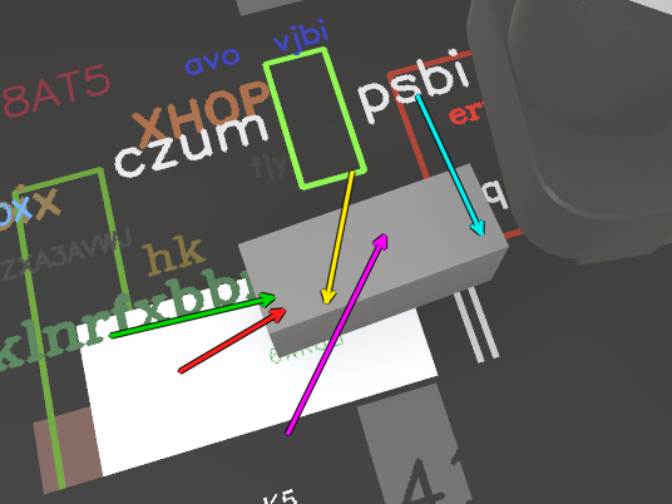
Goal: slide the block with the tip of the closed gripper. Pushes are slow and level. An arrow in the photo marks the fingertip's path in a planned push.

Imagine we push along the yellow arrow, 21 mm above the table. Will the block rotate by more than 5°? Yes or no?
Yes
